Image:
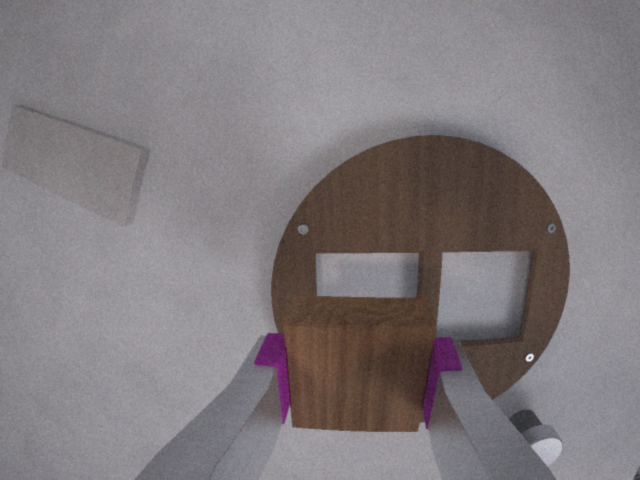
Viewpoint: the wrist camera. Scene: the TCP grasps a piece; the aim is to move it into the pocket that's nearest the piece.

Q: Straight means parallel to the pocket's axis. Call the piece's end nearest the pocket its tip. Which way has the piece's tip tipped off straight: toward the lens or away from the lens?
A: Toward the lens, by 4°.
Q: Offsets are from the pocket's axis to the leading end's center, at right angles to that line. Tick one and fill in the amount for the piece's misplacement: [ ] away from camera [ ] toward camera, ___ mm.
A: Toward camera, 1.0 mm
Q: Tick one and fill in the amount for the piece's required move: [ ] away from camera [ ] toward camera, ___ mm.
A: Away from camera, 1.0 mm
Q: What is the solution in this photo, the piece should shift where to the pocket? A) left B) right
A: B
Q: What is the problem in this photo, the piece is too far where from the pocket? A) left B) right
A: A
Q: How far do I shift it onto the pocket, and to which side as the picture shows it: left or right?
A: 4.5 mm to the right
